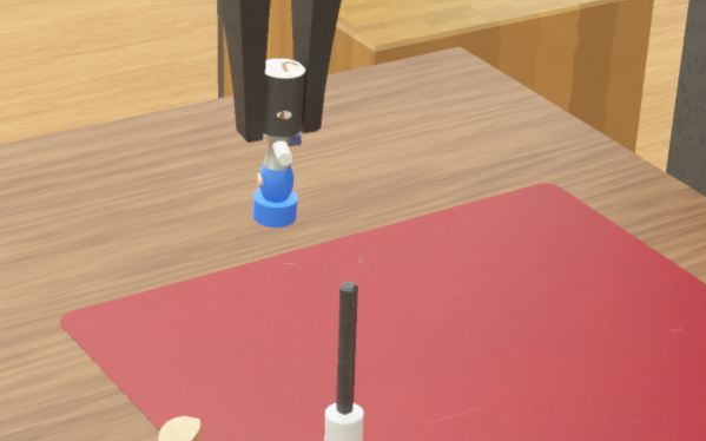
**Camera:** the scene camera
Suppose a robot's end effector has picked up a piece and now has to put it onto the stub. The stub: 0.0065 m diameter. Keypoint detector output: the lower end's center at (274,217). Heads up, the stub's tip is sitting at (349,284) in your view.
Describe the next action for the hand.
Tilt the piece's top 2° to the left, pivoting on its lower end. Move the piece 27 mm to the right and 16 mm nearer to the camera. Then slide it straight on.
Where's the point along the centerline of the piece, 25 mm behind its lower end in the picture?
(277,154)
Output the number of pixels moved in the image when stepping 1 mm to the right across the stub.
2.8
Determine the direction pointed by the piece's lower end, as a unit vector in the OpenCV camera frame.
[-0.13, 0.85, 0.51]
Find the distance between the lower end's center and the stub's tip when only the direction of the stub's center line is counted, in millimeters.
17 mm
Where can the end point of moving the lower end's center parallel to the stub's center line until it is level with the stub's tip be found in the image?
(274,260)
